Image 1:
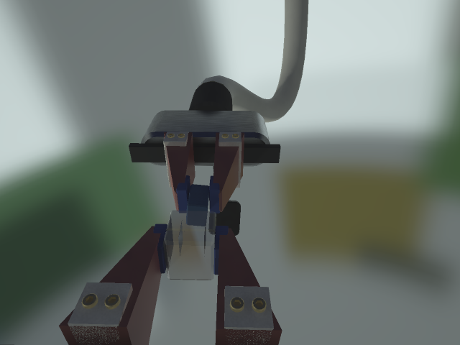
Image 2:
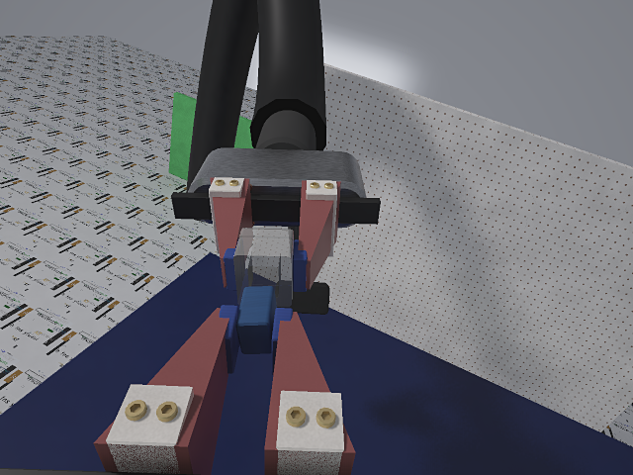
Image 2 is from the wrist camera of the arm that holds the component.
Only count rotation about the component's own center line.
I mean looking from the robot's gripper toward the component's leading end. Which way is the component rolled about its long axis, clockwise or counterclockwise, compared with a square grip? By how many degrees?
counterclockwise, 7°
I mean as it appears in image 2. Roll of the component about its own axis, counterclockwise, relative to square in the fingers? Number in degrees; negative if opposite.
7
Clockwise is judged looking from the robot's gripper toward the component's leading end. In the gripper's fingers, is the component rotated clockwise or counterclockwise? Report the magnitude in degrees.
counterclockwise, 7°
